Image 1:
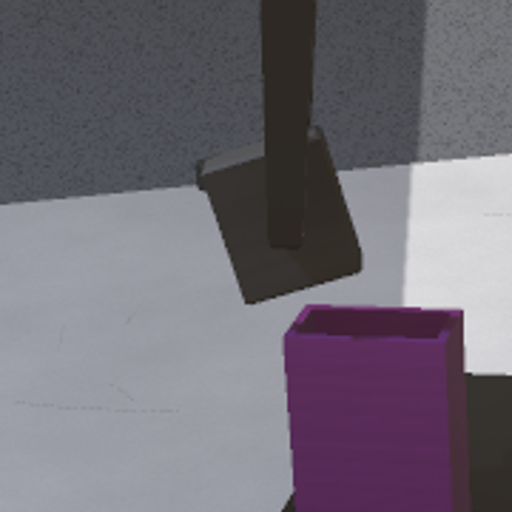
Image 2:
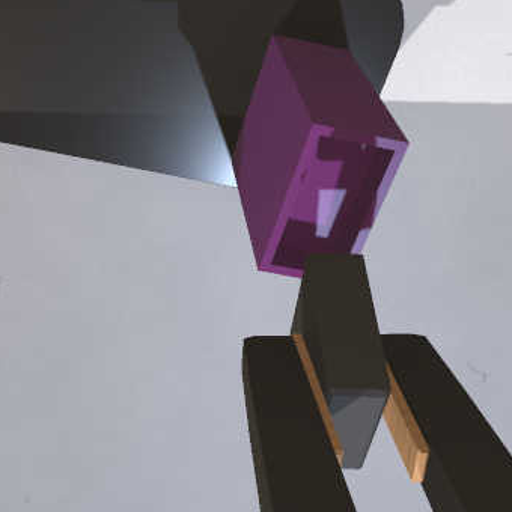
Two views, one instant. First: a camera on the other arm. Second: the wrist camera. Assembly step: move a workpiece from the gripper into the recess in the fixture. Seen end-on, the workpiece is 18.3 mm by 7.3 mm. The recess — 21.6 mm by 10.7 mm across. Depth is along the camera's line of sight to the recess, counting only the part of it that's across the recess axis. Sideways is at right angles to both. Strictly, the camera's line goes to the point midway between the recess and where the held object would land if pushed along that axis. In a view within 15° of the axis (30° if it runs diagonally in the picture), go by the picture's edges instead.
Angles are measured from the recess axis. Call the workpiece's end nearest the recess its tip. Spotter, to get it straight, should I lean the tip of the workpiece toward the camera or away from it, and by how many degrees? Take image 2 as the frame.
Away from the camera, 12°
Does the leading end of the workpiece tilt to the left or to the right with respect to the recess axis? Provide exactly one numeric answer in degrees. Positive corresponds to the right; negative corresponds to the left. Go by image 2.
8
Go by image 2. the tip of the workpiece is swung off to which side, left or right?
right
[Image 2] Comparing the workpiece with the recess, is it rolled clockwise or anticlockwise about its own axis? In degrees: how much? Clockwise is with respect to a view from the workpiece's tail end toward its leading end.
13° anticlockwise
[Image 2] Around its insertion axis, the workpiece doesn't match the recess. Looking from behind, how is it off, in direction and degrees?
Counter-clockwise by 13°
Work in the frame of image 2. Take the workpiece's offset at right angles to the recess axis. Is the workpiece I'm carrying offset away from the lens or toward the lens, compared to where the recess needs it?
It's offset away from the lens.
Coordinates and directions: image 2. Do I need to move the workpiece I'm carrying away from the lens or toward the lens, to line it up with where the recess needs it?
I need to move it toward the lens.
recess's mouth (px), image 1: (373, 323)
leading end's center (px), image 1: (305, 283)
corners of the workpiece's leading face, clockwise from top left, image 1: (253, 292), (360, 261), (359, 273), (250, 305)
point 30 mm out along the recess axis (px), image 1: (362, 130)
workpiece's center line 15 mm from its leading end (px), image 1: (274, 190)
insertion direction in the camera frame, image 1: [0.09, 0.92, 0.39]
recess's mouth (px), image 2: (330, 209)
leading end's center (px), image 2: (323, 293)
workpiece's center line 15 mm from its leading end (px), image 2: (338, 385)
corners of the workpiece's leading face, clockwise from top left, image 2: (310, 252), (356, 253), (335, 330), (294, 329)
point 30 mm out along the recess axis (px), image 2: (389, 351)
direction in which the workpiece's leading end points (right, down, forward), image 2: [0.06, -0.70, 0.71]
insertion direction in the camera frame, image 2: [0.01, -0.51, 0.86]
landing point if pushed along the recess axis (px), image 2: (314, 266)
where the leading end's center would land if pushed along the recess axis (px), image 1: (308, 323)
